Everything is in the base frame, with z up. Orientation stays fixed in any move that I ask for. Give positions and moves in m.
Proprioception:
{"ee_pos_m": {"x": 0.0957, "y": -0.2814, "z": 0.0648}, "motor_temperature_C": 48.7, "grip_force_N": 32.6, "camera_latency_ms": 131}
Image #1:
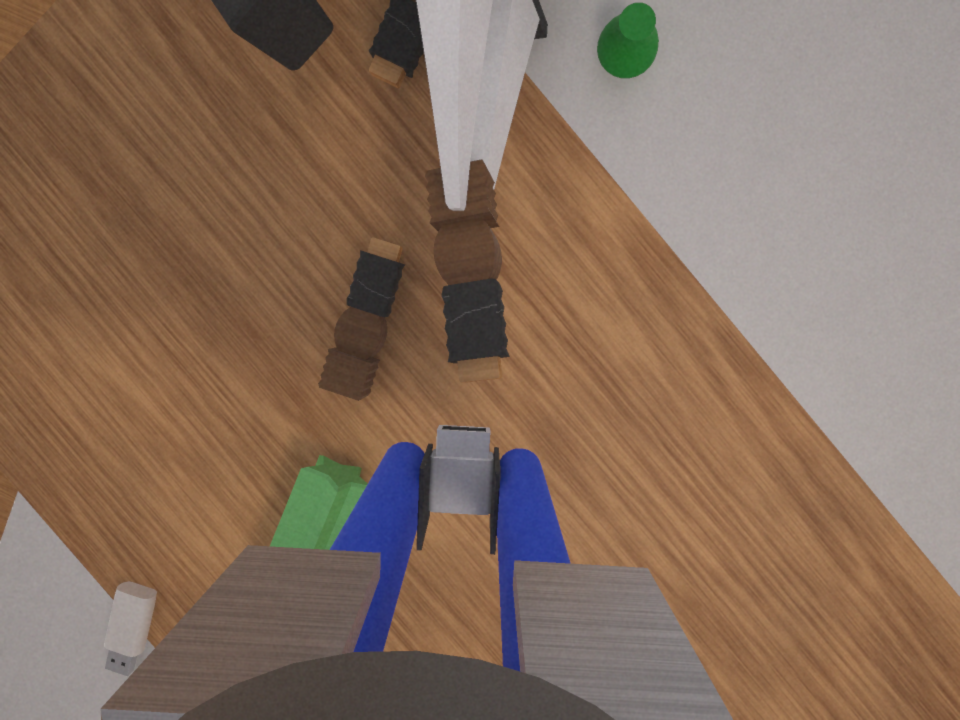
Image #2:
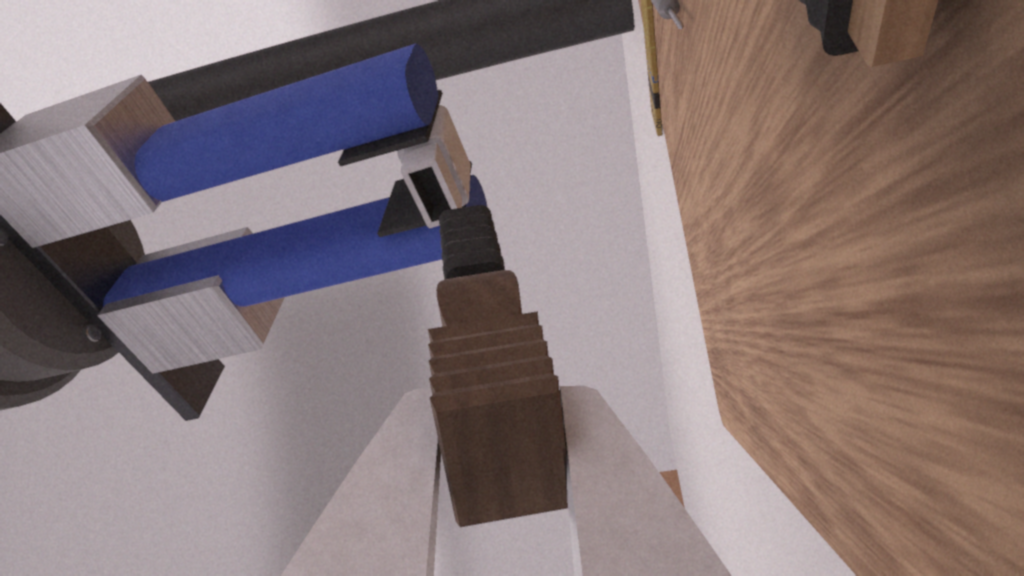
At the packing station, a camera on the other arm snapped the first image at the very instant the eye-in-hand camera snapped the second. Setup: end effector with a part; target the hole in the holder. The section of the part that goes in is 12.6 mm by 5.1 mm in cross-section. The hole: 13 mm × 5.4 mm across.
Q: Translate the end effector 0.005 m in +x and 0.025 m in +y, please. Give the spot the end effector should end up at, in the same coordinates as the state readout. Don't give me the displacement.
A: {"x": 0.1007, "y": -0.2564, "z": 0.0648}
